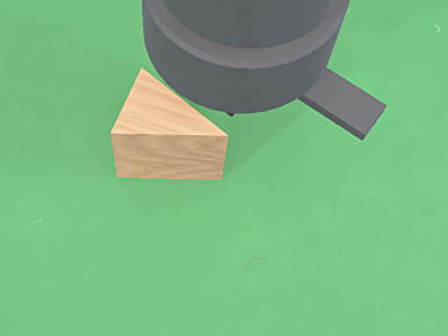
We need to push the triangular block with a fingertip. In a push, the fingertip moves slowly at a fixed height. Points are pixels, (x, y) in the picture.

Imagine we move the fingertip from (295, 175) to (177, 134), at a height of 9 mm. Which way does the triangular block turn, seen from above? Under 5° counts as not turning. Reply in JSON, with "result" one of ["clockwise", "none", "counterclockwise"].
{"result": "none"}
